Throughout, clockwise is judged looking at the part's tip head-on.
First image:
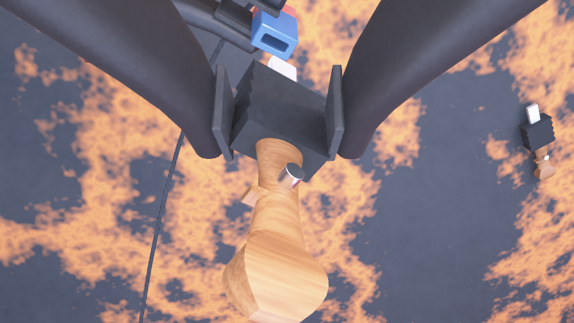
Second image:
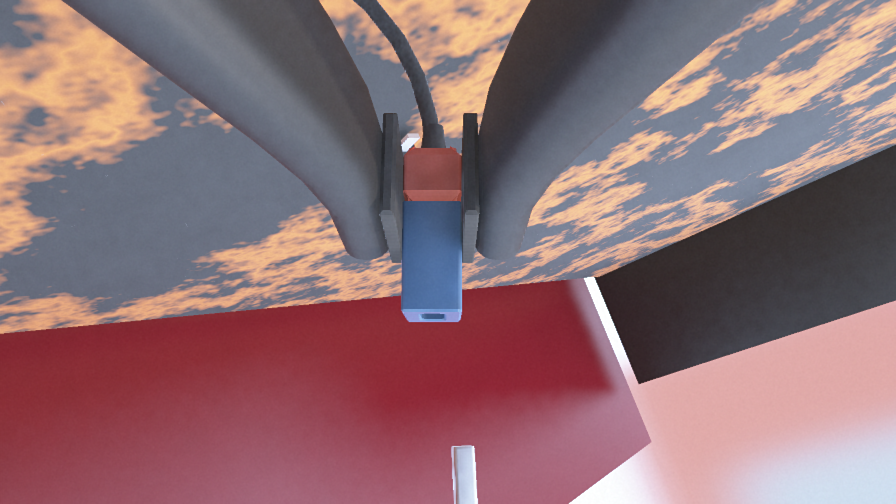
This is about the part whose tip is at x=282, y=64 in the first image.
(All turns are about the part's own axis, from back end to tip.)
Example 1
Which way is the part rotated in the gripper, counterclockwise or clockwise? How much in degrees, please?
Counterclockwise, 32°

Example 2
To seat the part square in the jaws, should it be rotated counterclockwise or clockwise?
Clockwise
